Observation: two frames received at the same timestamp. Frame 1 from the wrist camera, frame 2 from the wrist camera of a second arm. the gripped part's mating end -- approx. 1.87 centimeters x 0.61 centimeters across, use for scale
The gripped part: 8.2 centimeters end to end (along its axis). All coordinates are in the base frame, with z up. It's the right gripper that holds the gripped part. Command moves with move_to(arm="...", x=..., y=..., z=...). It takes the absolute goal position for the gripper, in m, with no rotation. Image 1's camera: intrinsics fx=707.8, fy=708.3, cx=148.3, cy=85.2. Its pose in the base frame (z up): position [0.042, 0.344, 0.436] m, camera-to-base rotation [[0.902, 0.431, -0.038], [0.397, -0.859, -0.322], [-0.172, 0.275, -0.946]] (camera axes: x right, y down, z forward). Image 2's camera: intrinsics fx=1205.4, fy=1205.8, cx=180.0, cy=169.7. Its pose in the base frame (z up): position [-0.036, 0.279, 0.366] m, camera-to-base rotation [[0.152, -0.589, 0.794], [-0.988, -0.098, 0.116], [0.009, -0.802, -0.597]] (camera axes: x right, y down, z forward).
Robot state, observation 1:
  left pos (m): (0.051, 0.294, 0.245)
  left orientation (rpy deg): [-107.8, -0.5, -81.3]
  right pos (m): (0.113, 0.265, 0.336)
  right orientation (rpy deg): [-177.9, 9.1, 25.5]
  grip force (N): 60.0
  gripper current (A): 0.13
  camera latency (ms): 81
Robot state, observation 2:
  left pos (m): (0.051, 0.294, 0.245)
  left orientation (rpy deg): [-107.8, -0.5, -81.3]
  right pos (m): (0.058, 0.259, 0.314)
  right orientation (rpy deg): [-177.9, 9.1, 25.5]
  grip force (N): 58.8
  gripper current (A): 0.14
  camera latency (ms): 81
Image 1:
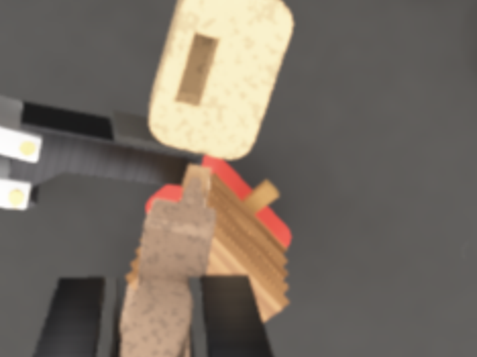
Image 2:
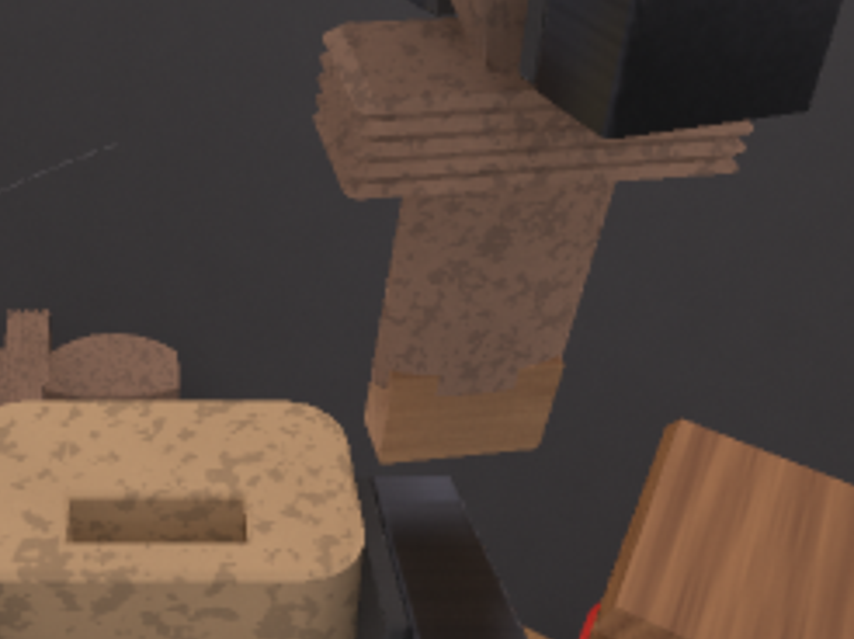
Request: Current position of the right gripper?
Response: (0.058, 0.259, 0.314)
